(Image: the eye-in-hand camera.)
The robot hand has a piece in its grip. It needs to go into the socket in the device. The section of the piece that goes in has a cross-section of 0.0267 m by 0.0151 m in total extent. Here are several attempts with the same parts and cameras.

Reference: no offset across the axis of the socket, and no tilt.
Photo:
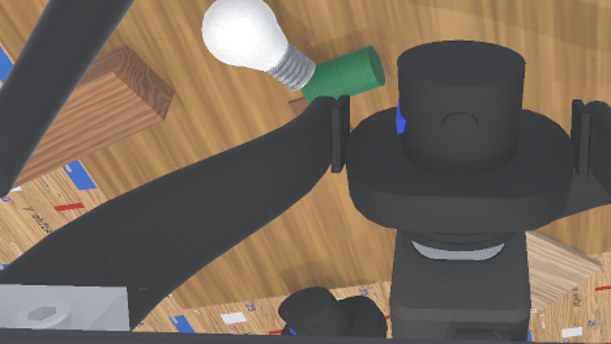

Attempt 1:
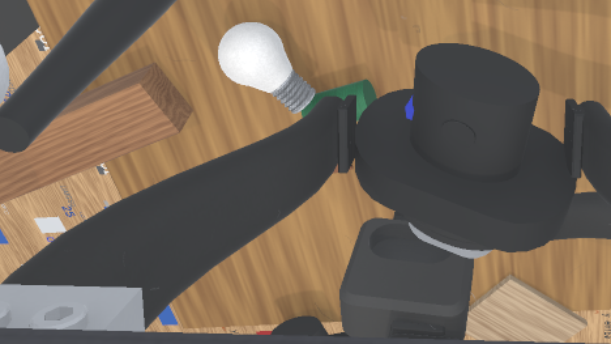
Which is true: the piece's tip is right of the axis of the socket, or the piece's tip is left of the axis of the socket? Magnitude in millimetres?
12.3 mm right
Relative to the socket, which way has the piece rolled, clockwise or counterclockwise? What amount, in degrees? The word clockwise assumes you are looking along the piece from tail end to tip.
13° clockwise
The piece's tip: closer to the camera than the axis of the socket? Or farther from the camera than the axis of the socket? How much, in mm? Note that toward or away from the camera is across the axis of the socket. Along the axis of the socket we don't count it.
10.8 mm closer
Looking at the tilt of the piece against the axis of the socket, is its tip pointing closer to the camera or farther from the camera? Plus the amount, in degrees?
13° farther
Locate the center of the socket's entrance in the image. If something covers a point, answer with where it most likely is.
[411, 242]

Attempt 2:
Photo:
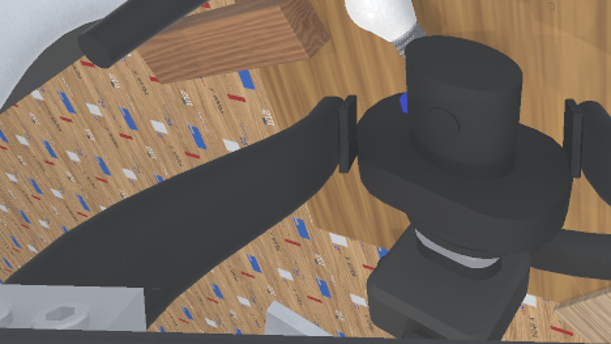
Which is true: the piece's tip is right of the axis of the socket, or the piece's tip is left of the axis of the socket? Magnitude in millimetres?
0.0 mm
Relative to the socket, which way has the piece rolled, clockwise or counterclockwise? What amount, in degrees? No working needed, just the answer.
0°
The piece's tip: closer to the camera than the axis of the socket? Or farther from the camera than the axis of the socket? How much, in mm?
0.0 mm
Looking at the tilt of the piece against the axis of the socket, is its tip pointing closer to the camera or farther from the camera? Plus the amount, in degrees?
0°
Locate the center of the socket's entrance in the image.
[459, 248]
